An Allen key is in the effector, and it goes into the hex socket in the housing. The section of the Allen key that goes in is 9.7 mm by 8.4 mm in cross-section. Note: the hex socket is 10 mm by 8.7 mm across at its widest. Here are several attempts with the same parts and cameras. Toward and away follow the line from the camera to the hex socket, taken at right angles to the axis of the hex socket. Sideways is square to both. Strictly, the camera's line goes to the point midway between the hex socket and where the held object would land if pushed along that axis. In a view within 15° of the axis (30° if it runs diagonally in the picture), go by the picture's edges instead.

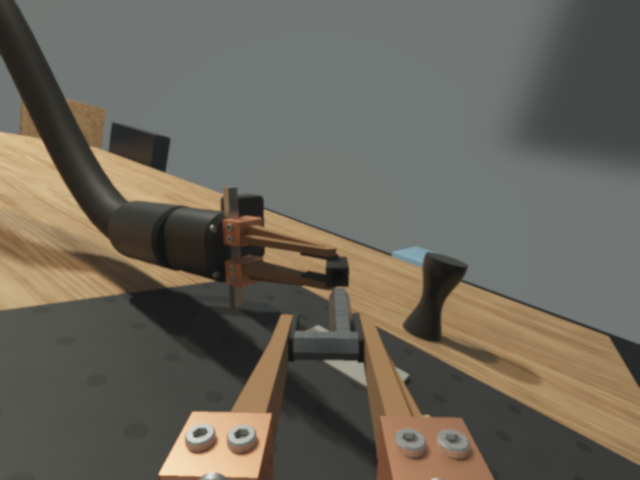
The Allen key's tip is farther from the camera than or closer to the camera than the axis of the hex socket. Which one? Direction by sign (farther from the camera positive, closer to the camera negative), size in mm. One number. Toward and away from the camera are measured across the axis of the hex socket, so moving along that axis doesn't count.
0.0
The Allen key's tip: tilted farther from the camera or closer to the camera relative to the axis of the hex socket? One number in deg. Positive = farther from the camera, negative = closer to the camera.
0
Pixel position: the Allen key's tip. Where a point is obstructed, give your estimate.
(339, 295)
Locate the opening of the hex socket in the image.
(337, 277)
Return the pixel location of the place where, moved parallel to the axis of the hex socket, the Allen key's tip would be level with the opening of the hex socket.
(337, 277)

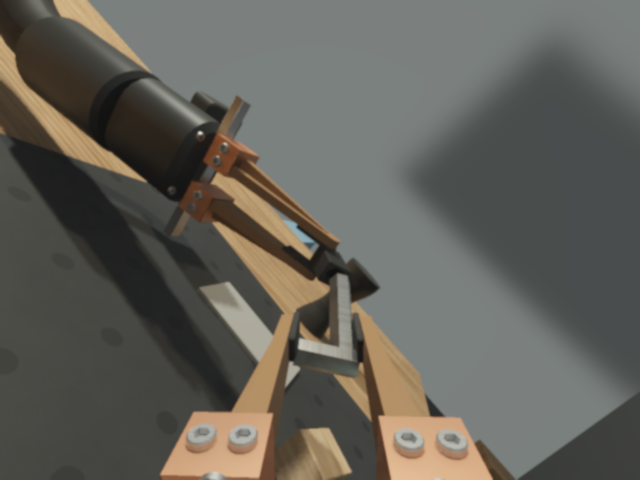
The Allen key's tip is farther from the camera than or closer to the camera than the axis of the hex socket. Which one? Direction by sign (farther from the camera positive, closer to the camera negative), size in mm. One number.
-0.7
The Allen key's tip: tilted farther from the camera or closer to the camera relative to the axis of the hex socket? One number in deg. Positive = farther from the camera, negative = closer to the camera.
-2
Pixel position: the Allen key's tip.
(339, 281)
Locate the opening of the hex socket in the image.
(334, 276)
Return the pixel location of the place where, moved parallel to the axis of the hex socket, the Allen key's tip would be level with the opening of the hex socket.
(336, 274)

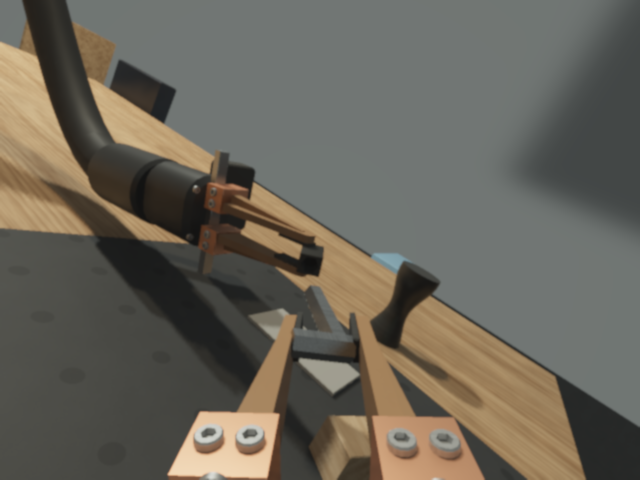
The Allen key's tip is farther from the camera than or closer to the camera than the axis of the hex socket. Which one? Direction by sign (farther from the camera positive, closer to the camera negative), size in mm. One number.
4.8
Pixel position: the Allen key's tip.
(312, 293)
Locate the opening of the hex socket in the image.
(309, 265)
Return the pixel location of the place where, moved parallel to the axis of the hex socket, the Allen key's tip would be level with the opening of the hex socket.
(315, 274)

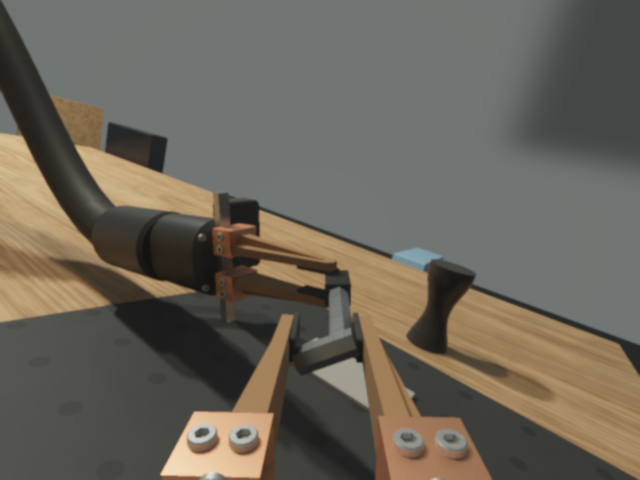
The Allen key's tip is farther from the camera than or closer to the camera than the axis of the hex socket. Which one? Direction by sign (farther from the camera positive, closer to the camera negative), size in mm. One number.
-2.0
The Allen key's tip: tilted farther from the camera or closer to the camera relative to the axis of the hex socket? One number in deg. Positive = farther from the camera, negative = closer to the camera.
0
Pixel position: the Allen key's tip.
(338, 295)
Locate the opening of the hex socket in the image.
(337, 295)
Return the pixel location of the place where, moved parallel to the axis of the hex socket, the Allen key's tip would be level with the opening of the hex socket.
(337, 291)

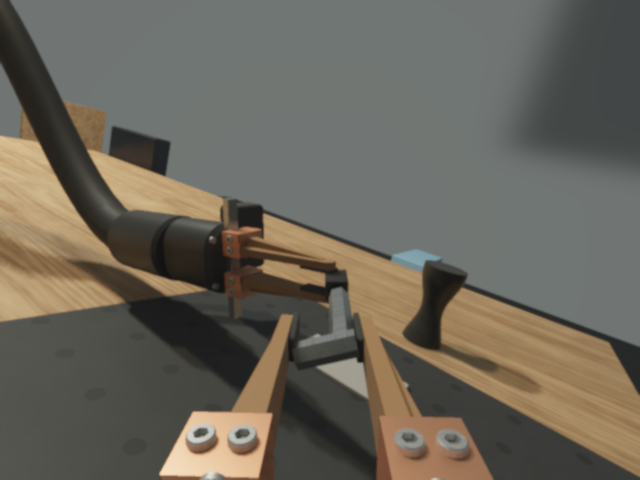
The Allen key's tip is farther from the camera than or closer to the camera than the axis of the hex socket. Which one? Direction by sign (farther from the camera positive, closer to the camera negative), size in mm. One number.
-7.4
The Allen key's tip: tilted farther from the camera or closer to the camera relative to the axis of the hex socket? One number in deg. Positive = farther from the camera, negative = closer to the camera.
0
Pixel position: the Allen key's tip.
(338, 295)
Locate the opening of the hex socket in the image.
(336, 291)
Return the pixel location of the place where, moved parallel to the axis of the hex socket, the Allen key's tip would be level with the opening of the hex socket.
(337, 278)

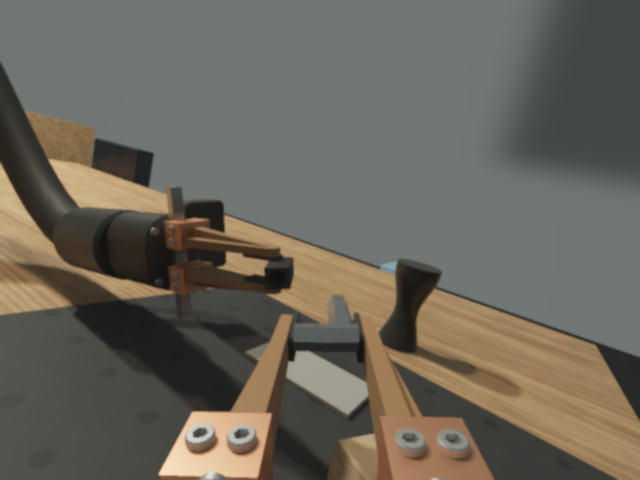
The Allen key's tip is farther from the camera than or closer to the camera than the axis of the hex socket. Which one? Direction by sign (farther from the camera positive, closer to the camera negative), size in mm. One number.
5.7
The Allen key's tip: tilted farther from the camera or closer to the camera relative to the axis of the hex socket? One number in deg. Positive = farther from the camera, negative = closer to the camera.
5
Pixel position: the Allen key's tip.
(337, 303)
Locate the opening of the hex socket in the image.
(277, 278)
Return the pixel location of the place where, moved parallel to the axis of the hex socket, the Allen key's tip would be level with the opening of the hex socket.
(336, 296)

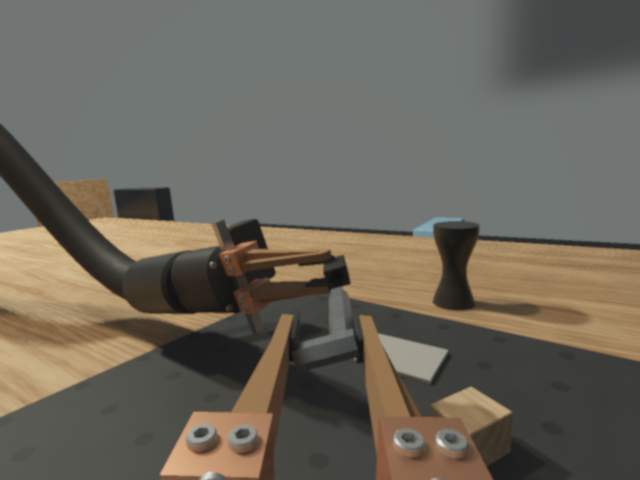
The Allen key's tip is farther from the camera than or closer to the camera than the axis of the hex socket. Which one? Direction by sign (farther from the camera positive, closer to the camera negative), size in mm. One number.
-0.1
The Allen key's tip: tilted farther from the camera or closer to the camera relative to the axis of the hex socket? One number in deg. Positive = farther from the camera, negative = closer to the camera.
0
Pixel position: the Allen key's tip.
(338, 295)
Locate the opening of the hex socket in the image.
(337, 278)
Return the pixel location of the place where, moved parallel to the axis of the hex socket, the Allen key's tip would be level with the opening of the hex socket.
(337, 277)

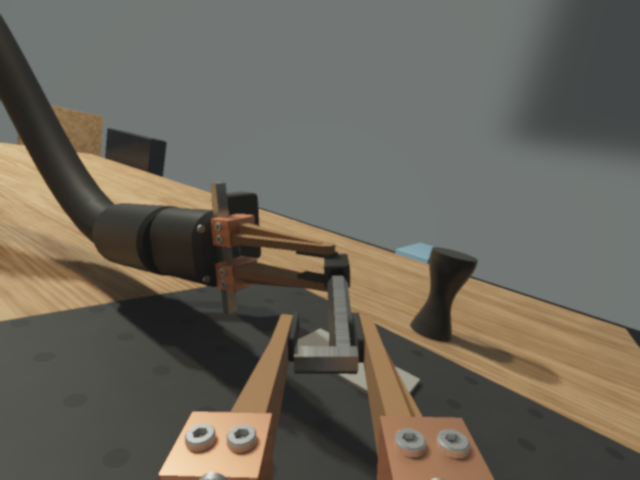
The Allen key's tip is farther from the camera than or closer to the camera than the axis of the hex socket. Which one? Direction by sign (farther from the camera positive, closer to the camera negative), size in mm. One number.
-0.1
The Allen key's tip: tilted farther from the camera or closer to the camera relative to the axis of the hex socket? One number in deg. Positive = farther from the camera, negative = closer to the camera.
-15
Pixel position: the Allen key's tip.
(337, 282)
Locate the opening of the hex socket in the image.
(337, 277)
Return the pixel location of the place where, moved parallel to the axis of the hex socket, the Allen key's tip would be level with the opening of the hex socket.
(337, 276)
